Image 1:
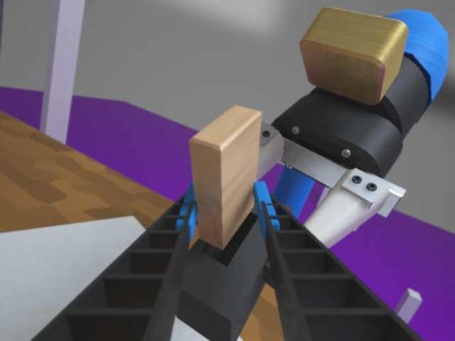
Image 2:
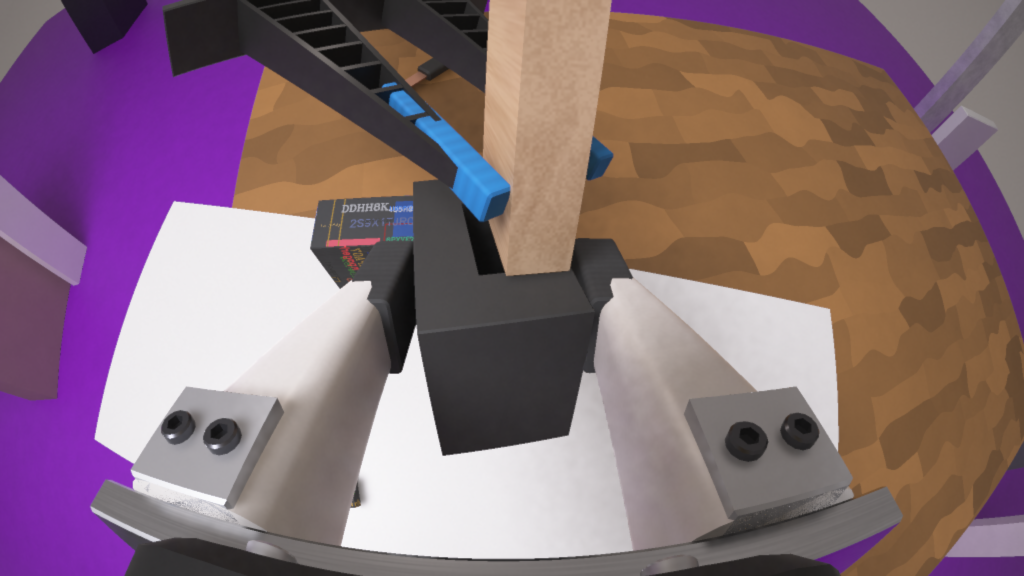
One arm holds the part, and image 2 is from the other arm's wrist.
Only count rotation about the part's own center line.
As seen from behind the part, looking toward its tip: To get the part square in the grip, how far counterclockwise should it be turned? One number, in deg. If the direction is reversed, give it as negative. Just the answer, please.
31

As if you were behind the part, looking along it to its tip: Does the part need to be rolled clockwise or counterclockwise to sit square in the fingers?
counterclockwise

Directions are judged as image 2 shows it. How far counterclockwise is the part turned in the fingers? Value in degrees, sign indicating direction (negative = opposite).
-31

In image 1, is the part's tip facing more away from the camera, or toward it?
away
